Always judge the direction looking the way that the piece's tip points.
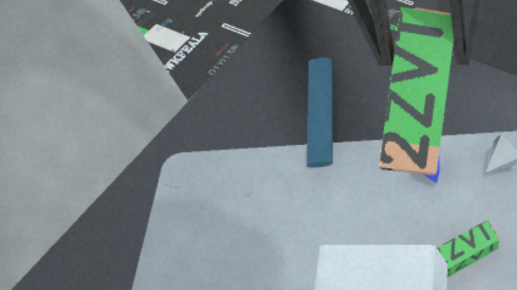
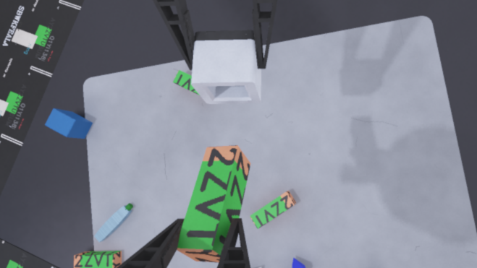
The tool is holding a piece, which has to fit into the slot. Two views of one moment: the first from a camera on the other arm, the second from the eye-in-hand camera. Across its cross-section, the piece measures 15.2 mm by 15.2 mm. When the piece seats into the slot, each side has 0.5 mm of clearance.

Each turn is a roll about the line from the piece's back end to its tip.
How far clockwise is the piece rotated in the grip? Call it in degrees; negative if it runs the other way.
-16
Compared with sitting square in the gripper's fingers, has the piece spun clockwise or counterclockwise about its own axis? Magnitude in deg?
Counterclockwise, 16 deg
